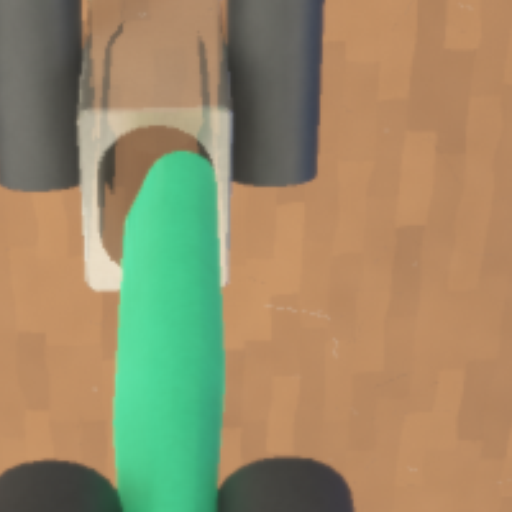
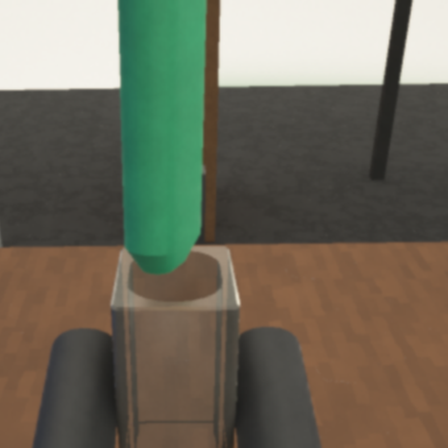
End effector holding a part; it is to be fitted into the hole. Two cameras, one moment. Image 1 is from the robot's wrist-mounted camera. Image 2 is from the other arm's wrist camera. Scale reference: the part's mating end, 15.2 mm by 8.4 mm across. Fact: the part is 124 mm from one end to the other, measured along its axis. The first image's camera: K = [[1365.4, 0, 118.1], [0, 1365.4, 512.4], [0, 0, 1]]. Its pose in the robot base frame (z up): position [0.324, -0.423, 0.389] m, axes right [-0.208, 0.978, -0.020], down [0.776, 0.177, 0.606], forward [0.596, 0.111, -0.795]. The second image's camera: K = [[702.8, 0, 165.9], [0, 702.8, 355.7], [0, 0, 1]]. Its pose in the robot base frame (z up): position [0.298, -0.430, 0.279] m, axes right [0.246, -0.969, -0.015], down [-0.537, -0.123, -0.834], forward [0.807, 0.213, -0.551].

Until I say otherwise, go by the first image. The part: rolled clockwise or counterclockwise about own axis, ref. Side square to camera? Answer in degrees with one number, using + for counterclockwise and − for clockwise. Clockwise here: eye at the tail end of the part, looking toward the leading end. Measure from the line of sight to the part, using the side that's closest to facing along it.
-24
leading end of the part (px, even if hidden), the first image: [170, 190]
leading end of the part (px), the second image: [163, 263]
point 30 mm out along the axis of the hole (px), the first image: [156, 340]
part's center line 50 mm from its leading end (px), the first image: [168, 447]
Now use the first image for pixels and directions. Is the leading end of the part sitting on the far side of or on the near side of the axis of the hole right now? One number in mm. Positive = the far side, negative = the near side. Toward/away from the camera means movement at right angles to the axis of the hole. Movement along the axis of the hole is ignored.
-3.7
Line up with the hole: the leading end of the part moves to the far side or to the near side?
far side
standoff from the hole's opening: 3.2 mm
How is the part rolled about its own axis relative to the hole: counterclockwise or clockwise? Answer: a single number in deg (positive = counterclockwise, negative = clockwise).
-25
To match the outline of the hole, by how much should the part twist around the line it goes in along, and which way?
Anticlockwise, 25°.
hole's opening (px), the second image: [174, 273]
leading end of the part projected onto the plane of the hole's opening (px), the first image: [169, 178]
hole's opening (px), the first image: [156, 205]
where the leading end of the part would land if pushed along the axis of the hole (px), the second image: [163, 282]
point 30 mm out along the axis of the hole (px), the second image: [173, 72]
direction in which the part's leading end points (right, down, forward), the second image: [0.00, 0.87, 0.48]
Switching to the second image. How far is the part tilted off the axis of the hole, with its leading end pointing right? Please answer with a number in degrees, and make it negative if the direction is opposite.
-1
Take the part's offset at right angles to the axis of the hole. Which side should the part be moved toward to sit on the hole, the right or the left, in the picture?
right
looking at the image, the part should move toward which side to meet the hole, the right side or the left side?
the right side
